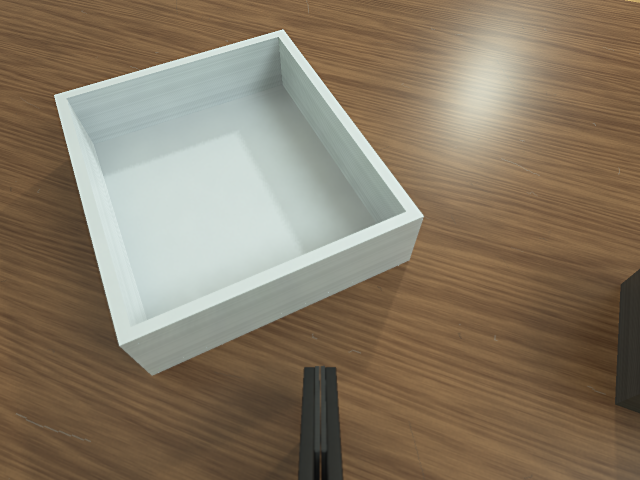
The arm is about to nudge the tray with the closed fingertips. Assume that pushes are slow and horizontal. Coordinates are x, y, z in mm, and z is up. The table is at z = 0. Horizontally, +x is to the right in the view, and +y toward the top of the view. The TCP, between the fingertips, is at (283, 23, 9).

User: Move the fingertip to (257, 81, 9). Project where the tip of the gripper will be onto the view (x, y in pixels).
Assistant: (247, 234)

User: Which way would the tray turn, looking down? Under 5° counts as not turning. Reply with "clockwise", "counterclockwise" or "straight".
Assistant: straight

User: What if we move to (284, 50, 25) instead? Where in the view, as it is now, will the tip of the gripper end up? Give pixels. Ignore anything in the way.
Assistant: (321, 291)
